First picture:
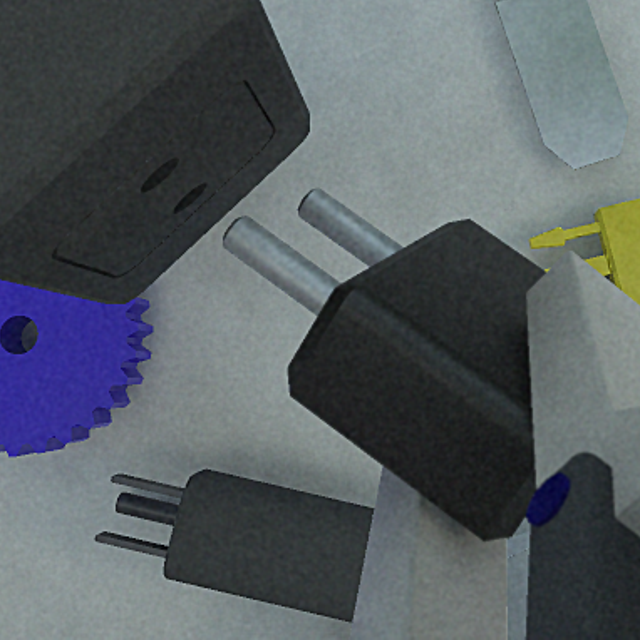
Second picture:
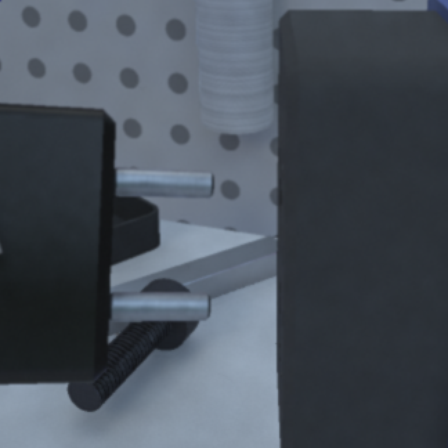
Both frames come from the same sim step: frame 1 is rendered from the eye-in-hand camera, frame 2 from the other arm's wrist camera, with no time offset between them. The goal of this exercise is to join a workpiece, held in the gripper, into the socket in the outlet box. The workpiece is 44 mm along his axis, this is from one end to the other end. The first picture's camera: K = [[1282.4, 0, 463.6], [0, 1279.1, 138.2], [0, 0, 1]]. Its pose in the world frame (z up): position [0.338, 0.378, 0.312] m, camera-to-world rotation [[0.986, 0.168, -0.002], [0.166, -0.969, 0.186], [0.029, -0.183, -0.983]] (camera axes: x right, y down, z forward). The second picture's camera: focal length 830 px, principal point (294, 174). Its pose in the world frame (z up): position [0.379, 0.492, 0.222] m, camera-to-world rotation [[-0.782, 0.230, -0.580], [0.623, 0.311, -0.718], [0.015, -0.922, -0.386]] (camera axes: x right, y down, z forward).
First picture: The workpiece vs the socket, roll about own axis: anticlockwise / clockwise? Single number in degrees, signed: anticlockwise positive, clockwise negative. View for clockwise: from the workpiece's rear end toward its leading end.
27

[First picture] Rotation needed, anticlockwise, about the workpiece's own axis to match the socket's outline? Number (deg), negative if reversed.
-27

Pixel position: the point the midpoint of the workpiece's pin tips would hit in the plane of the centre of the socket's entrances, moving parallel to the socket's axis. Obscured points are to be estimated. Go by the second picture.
(281, 244)

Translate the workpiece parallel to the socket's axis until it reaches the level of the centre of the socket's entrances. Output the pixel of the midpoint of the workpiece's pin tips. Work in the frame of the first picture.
(207, 147)

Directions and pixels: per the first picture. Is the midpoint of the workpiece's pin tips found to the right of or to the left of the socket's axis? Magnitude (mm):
6.0 mm right

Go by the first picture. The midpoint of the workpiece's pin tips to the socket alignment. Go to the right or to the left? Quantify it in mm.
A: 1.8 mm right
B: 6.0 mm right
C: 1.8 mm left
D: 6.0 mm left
D

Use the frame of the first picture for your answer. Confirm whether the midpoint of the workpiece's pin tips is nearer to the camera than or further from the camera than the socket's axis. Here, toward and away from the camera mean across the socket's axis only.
nearer

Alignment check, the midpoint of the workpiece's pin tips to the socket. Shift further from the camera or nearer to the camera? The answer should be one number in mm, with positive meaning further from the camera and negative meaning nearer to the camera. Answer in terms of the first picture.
3.8

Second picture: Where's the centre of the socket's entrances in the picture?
(280, 247)

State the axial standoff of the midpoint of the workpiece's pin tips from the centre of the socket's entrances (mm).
11.0

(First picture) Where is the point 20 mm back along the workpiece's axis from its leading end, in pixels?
(407, 311)

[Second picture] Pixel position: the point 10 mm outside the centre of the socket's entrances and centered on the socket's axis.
(219, 248)

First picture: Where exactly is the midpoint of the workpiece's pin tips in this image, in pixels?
(271, 213)

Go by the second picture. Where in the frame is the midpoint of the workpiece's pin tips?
(211, 245)

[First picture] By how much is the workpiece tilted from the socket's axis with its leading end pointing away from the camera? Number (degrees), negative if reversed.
7

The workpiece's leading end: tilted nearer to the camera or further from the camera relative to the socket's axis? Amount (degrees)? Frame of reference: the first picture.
7° further

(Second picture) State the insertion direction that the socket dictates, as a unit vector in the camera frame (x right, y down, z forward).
[1.00, 0.00, 0.05]

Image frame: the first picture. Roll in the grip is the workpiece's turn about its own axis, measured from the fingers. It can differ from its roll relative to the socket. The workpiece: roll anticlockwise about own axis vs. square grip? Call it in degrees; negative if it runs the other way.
2

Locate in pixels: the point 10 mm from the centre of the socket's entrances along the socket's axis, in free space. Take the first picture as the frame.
(232, 246)

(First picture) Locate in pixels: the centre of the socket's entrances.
(175, 187)

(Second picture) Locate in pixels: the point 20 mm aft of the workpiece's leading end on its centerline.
(79, 243)

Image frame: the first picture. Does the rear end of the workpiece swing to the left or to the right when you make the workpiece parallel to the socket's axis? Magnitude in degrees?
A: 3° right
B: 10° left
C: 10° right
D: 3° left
B

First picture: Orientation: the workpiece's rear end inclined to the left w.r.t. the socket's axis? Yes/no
no

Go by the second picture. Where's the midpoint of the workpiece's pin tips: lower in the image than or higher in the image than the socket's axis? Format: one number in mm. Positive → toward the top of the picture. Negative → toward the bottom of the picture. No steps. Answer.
0.4
